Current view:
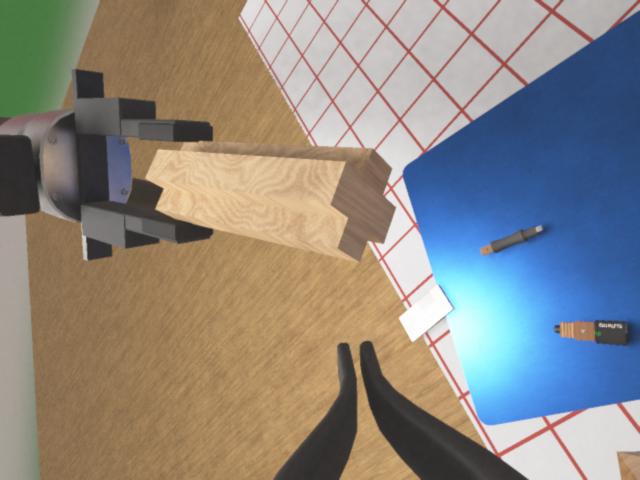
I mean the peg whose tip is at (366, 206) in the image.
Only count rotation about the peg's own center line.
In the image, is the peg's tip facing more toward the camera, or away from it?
Toward
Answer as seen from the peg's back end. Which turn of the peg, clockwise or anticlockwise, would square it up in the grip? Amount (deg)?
Clockwise, 28 degrees
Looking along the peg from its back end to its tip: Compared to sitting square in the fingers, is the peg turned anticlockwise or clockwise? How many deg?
Anticlockwise, 28 degrees
